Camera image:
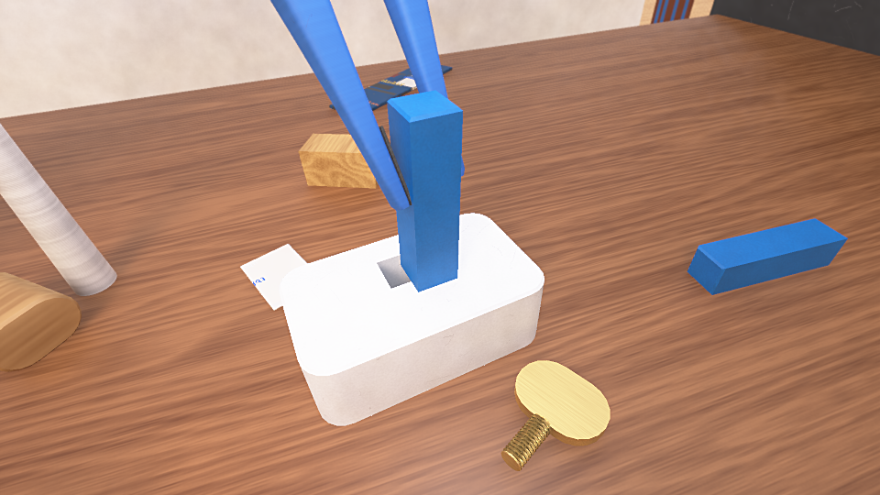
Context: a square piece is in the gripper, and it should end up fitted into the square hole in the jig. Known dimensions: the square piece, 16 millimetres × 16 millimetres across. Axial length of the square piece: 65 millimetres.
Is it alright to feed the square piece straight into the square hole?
No. Shift the square piece 9.5 mm left and 4.8 mm farther from the camera. Then guide it straight in.
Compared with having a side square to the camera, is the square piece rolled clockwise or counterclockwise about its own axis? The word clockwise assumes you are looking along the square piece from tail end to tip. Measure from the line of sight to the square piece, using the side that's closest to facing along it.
counterclockwise
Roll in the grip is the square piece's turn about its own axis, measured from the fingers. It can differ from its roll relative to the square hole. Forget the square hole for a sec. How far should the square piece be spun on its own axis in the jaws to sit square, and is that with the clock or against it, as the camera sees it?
18 degrees against the clock
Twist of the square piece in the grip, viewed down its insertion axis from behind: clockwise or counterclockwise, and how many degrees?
Clockwise 18°
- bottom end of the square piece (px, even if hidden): x=428, y=273
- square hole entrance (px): x=403, y=268
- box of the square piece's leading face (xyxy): [403, 256, 454, 291]
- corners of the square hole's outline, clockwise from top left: x=376, y=262, x=414, y=249, x=431, y=274, x=391, y=288
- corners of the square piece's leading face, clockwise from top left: x=403, y=267, x=437, y=256, x=454, y=279, x=419, y=291
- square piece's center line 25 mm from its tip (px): x=427, y=219
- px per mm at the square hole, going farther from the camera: 1.8
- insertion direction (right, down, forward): [0.04, 0.76, 0.64]
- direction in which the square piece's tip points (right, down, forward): [0.01, 0.76, 0.65]
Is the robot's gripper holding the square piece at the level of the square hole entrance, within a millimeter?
yes
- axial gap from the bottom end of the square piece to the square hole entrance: 0.5 mm
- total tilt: 2°
